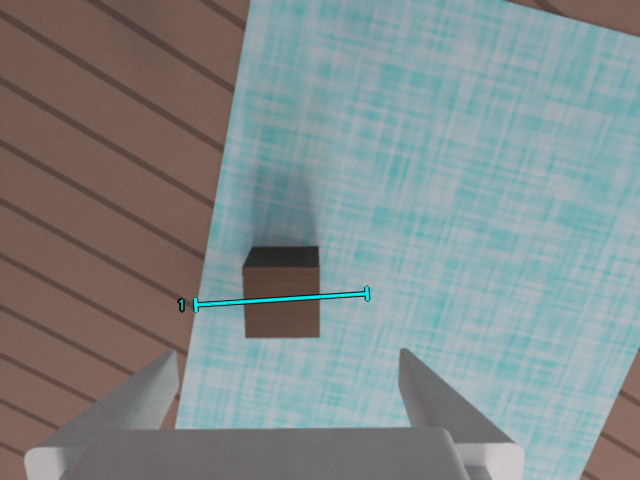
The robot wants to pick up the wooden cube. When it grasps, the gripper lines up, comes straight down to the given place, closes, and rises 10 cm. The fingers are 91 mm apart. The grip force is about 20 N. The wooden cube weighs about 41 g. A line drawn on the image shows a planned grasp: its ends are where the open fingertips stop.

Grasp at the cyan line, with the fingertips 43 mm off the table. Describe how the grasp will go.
The fingers miss it, and close on air.
